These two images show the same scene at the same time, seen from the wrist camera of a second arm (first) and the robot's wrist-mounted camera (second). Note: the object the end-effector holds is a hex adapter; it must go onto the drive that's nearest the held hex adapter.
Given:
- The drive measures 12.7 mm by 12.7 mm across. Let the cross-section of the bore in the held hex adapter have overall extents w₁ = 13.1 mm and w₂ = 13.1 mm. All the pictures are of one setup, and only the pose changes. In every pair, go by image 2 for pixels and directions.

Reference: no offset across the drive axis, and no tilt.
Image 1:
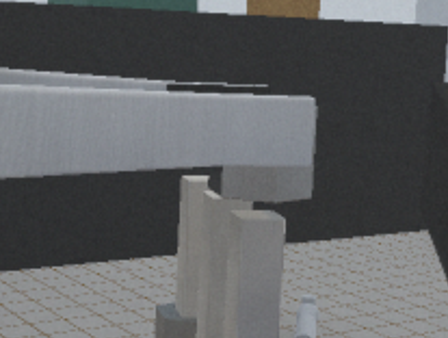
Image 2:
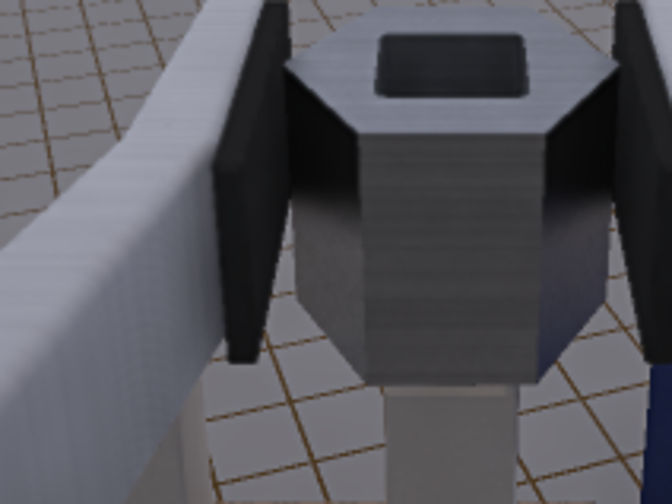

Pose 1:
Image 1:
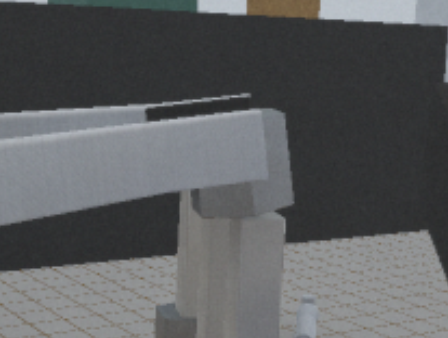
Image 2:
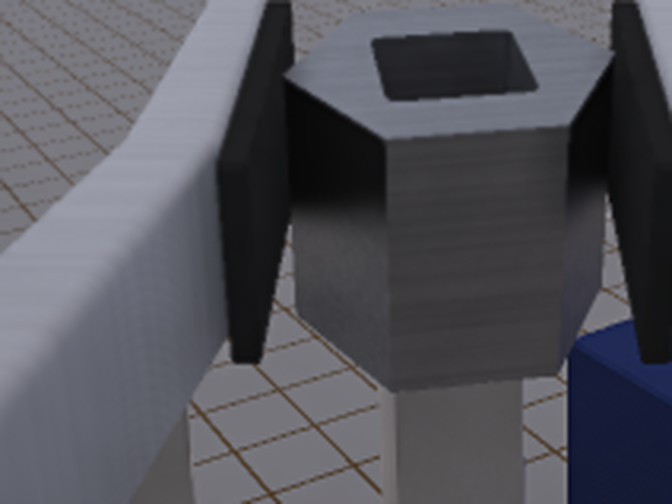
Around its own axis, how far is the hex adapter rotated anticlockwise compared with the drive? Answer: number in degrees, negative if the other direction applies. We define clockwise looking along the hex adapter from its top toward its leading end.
-3

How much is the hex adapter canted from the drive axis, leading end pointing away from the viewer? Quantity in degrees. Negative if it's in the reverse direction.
9

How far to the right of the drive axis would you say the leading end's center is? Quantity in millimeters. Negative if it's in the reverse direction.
0.6

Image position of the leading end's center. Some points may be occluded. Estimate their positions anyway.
(451, 302)

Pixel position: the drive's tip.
(445, 303)
